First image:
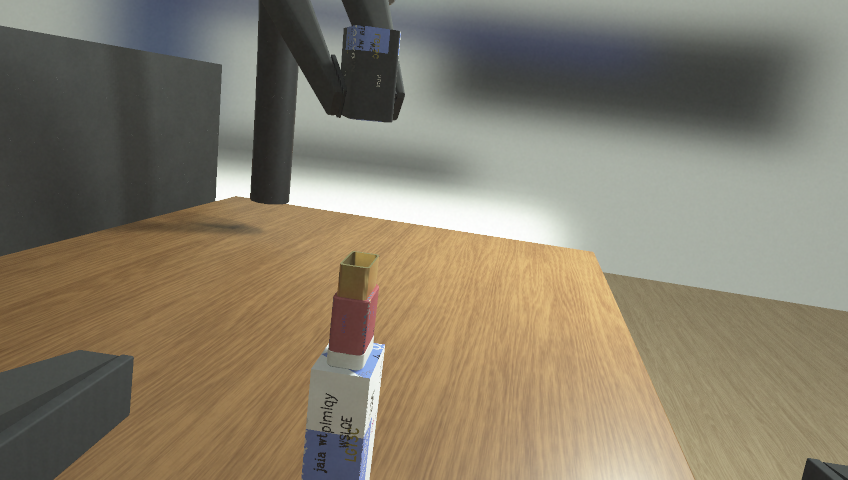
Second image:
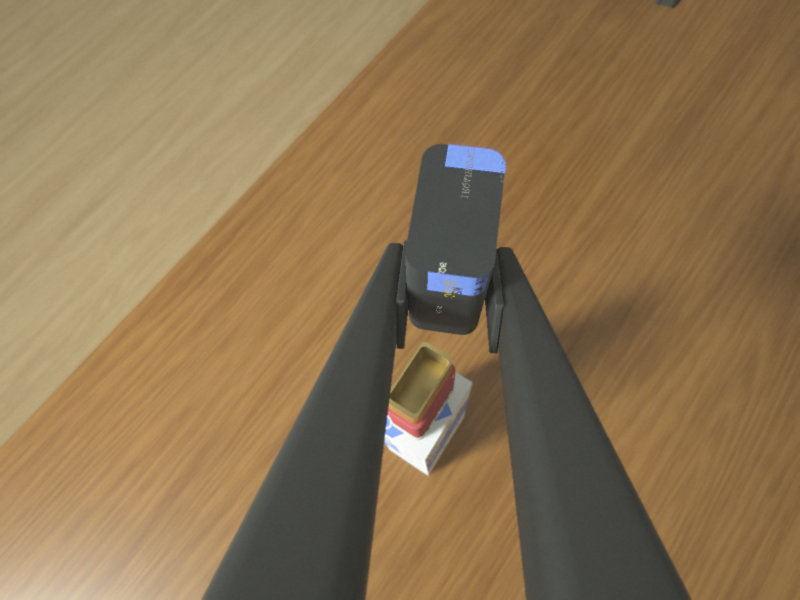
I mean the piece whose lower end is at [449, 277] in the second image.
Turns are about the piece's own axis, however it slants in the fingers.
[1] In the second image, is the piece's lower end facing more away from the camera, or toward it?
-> Away
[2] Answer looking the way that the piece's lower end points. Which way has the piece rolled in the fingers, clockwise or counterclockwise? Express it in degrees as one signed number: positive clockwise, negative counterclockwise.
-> 6
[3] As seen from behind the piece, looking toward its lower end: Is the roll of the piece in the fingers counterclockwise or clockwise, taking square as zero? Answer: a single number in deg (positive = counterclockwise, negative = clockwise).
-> -6
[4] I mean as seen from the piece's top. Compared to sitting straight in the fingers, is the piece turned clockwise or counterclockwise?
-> Clockwise
